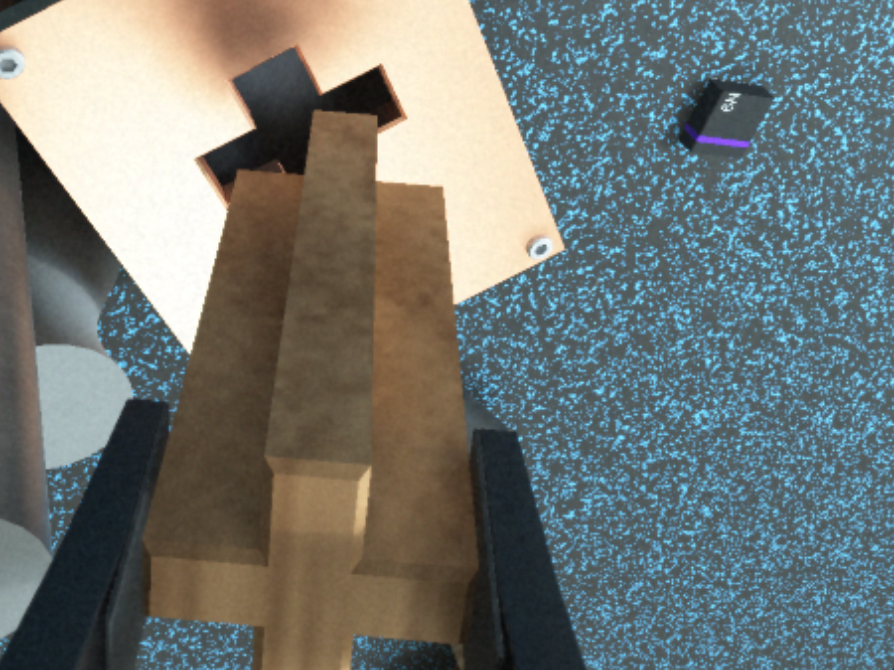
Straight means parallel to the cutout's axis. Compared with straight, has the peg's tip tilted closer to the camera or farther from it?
Farther from the camera.
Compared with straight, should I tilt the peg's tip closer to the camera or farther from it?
Closer to the camera.
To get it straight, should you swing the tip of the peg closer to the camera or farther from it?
closer
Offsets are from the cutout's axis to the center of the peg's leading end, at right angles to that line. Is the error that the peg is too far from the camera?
No
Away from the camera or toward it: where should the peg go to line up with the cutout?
Away from it
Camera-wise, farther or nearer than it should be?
Nearer
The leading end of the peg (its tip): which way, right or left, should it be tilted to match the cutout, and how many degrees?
Left, 13°
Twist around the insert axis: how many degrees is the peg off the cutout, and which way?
27°, clockwise
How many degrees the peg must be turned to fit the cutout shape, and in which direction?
27° counterclockwise
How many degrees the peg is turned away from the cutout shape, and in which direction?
27° clockwise
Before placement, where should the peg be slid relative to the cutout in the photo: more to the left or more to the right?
It should be slid more to the left.
